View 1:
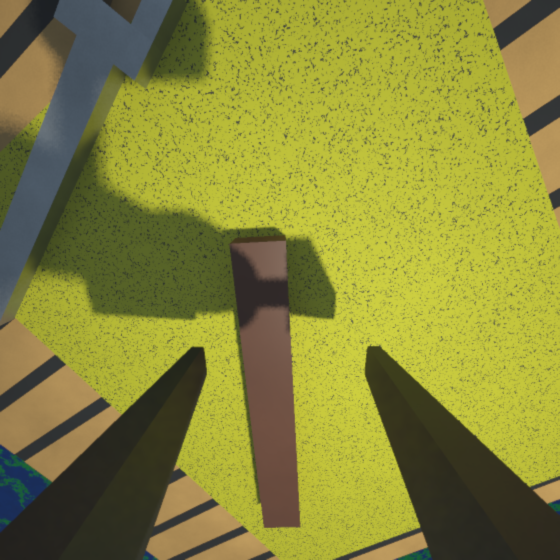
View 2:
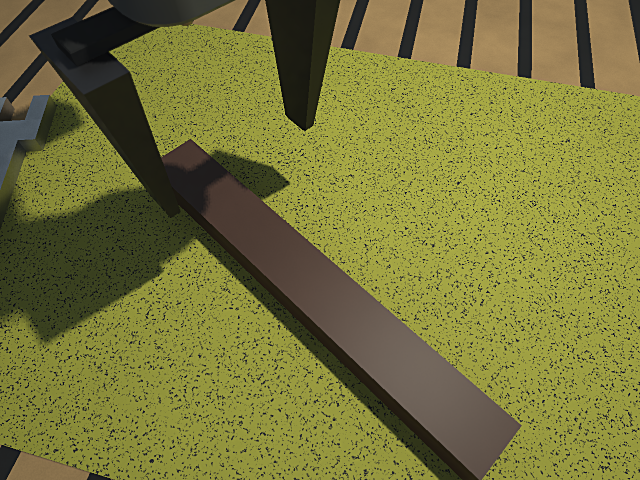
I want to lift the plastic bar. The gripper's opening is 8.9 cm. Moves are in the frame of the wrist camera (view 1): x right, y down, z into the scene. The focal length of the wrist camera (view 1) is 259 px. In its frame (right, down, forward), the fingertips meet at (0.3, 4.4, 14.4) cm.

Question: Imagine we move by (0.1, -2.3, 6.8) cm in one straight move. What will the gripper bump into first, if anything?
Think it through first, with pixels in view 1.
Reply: Path of the gripper's tip: (285, 359) to (284, 306)
Height above the table: 5.0 cm to -2.2 cm
After 5.1 cm, a finger hits the table at (344, 326).
Answer: The table
